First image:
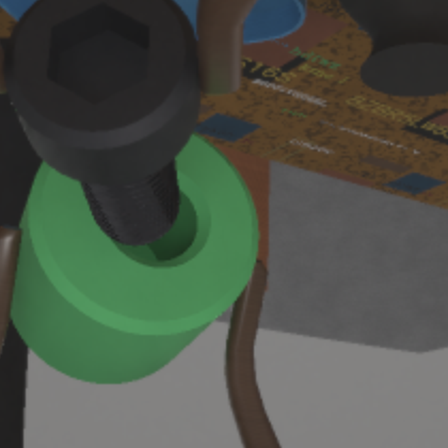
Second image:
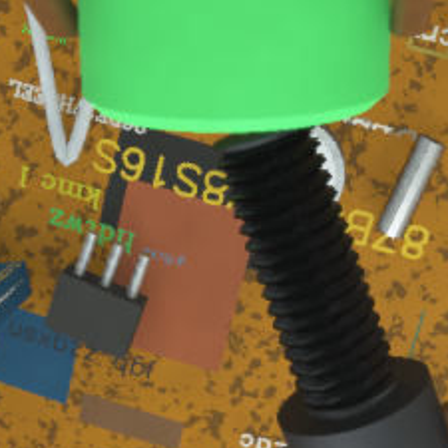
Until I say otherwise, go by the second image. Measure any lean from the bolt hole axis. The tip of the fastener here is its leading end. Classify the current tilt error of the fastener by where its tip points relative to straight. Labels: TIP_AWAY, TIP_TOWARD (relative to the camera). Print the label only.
TIP_AWAY
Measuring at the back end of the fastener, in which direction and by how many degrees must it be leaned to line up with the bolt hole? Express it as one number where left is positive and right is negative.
+17°
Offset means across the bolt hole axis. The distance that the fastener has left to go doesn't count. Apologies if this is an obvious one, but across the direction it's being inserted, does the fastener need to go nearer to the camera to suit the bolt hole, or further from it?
further
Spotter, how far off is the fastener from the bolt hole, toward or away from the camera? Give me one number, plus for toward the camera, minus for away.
+1.3 mm
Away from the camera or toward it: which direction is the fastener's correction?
Away from the camera.
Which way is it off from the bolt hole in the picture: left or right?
Right
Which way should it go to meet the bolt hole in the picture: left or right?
Left
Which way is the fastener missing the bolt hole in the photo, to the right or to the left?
It's missing it to the right.
